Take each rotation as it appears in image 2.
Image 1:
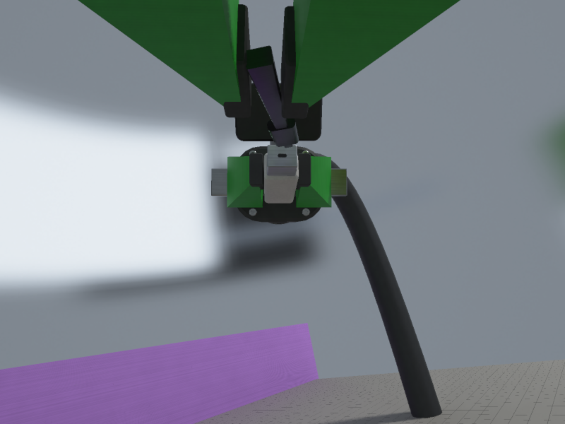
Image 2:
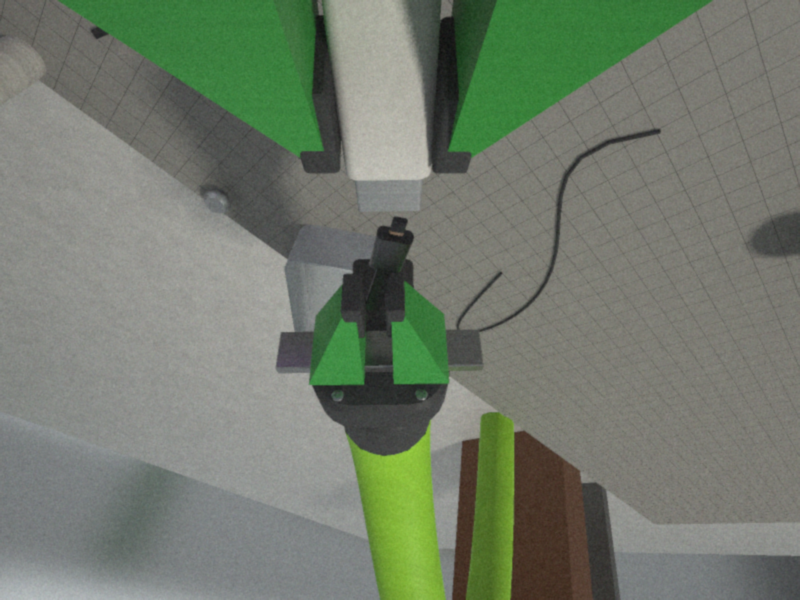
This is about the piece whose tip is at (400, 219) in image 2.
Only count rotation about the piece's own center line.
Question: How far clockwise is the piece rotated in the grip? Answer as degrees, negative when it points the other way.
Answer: 8.0
